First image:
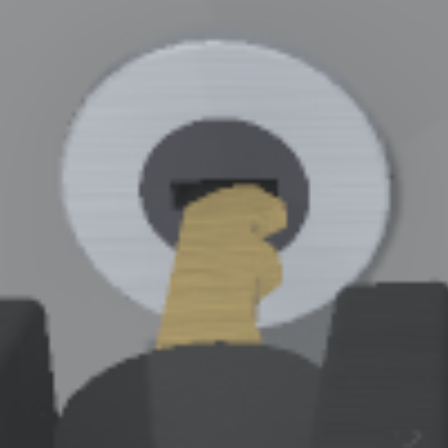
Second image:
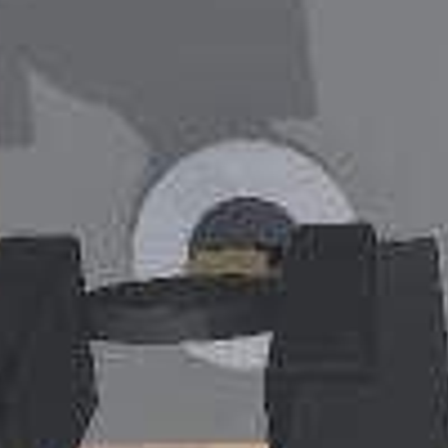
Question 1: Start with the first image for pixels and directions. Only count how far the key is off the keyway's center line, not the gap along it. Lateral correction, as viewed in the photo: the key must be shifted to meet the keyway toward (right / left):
Left

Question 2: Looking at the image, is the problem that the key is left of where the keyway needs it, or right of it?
It's right of it.

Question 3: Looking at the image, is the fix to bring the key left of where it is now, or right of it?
The fix is to bring it left.
